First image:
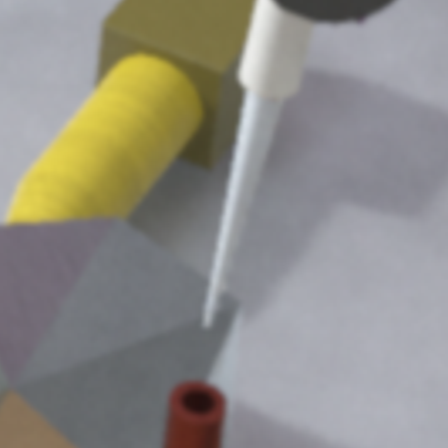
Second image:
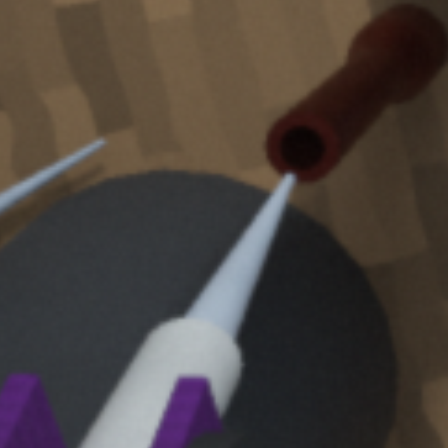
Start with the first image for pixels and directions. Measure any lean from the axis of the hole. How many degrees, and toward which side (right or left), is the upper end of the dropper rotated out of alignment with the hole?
4° to the right

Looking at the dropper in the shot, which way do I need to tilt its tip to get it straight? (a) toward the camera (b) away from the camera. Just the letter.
b

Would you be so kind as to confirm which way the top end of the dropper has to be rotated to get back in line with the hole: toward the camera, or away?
Toward

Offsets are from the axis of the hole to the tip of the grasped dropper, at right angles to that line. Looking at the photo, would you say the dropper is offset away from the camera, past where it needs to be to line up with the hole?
Yes

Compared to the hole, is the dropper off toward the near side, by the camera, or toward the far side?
Toward the far side, 2.2 mm.

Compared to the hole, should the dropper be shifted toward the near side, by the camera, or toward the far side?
Toward the near side, 2.2 mm.
